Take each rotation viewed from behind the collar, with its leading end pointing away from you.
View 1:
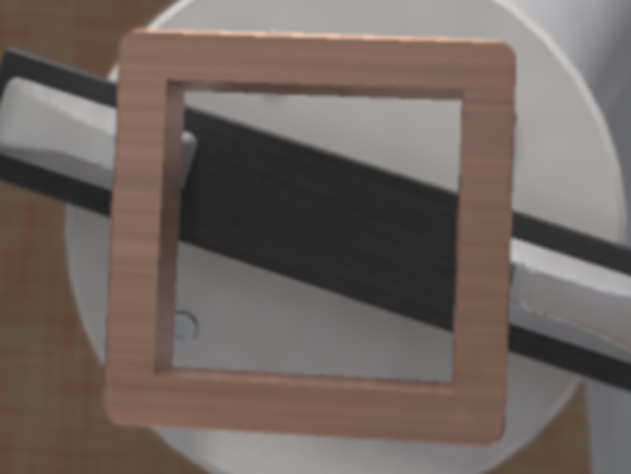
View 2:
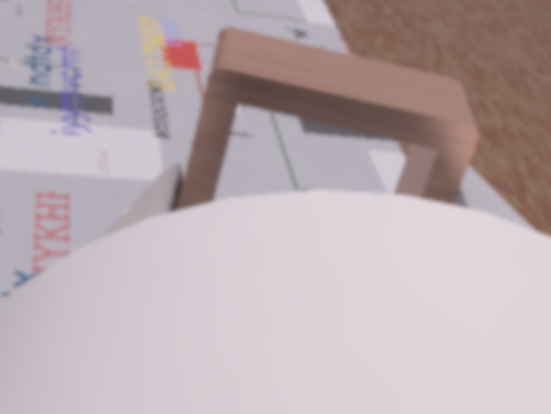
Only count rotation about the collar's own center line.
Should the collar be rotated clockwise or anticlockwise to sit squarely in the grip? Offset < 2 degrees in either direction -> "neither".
Anticlockwise
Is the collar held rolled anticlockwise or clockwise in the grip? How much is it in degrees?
Clockwise, 16 degrees
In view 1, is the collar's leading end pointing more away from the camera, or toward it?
Toward
